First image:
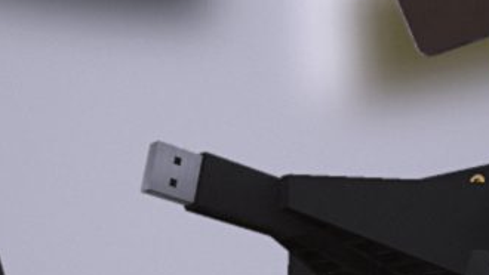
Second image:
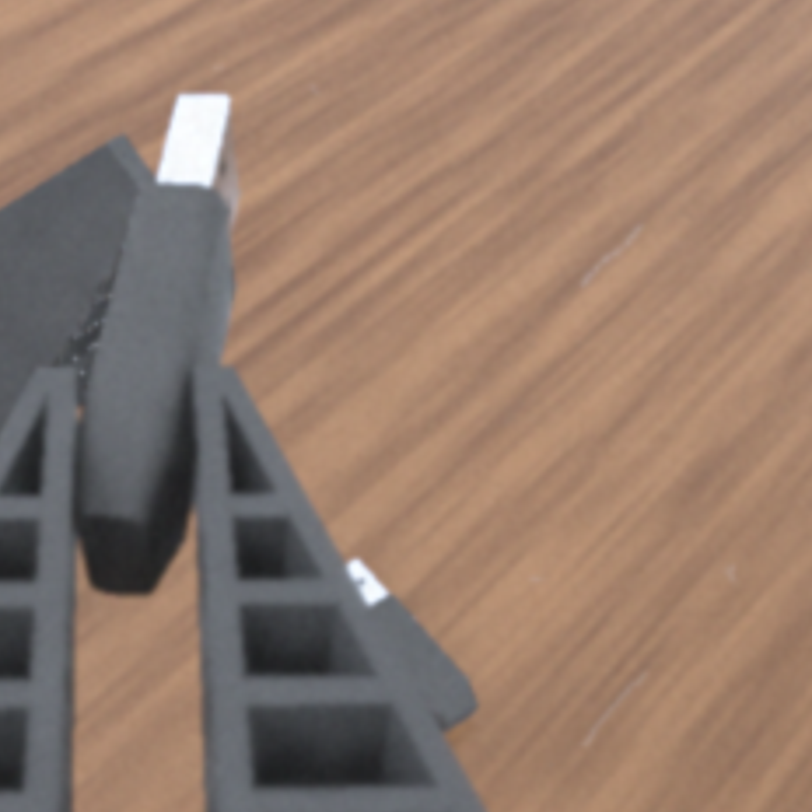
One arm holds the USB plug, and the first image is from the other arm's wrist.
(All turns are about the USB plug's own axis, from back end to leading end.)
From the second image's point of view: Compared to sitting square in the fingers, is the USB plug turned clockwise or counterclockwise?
counterclockwise
